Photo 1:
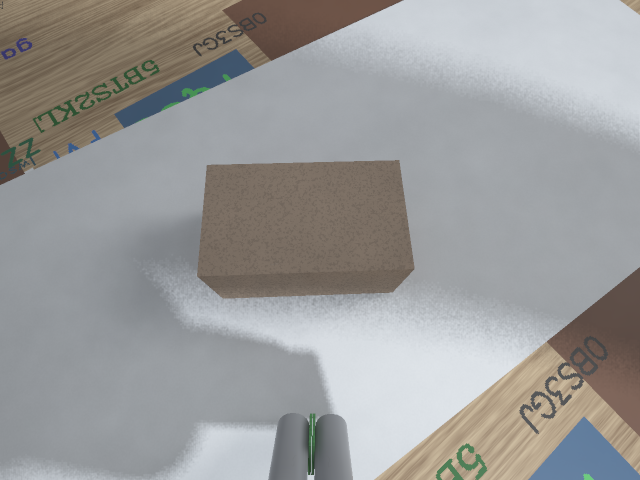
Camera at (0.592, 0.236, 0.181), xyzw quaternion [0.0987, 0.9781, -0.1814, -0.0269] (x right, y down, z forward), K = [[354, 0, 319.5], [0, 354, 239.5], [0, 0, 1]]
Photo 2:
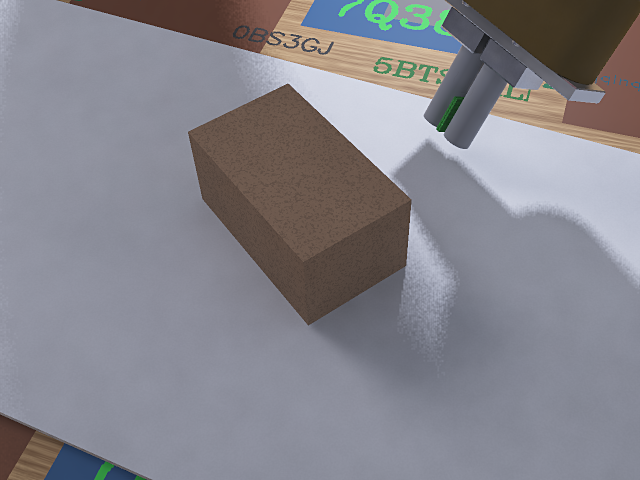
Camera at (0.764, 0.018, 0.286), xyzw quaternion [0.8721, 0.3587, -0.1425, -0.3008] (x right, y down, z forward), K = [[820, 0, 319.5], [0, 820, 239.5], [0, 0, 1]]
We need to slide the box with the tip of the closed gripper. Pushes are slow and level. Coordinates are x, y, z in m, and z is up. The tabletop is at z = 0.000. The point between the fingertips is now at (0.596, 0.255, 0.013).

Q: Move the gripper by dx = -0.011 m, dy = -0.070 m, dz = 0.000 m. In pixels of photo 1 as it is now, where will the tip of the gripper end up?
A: (306, 266)

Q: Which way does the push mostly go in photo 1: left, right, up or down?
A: up

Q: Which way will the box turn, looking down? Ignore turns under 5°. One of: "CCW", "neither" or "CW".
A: neither
